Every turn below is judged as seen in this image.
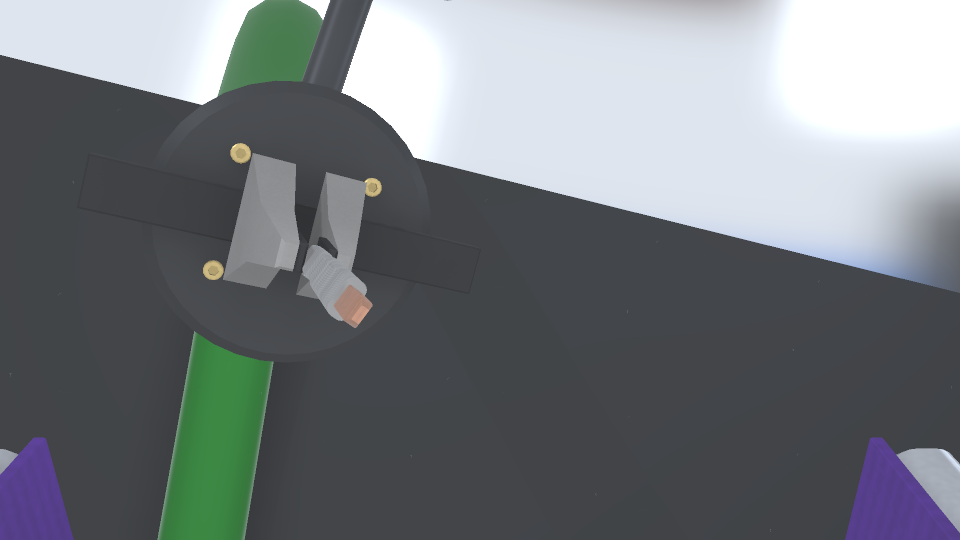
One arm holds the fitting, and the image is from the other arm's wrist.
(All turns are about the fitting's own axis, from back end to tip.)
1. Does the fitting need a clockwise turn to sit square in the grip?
no

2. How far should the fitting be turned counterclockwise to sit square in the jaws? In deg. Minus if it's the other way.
23
